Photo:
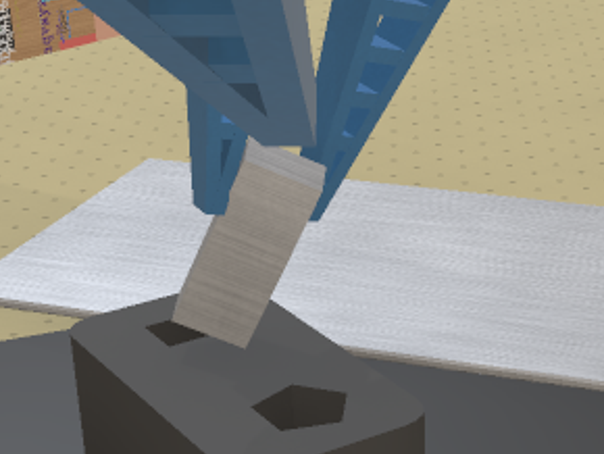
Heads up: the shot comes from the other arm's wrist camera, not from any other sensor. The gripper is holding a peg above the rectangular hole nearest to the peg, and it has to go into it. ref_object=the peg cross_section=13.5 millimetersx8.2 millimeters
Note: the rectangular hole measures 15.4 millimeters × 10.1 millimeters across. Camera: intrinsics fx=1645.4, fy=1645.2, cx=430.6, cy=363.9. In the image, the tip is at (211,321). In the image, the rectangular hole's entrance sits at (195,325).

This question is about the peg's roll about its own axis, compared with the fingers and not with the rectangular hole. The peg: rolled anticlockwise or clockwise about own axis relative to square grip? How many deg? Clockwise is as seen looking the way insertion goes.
Clockwise, 31 deg
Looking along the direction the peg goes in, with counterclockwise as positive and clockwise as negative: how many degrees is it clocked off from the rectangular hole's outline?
-33°
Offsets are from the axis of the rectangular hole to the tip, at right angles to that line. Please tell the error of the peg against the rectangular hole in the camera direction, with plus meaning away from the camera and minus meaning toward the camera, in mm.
-9.4 mm
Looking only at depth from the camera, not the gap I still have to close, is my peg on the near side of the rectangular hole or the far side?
It's on the near side.
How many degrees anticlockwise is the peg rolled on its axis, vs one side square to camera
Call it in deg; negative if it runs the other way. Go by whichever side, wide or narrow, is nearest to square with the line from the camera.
7
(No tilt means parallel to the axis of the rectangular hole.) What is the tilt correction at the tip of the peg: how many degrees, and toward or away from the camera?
14° toward the camera
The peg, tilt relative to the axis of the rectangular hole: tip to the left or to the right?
Left
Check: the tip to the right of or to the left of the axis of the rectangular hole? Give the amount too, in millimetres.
Right, 2.9 mm
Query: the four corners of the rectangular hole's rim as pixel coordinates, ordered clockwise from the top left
(144,326), (220,306), (246,324), (169,346)
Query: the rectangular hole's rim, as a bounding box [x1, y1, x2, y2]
[144, 306, 246, 346]
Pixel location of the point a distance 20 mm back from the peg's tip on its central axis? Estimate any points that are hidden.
(253,232)
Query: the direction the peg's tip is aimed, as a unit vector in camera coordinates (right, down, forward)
[-0.42, 0.73, 0.54]
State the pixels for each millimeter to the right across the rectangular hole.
5.6
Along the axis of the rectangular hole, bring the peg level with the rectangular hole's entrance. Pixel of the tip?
(213,346)
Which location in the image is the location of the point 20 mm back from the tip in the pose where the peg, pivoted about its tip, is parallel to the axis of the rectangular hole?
(202,213)
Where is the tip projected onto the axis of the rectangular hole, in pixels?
(193,300)
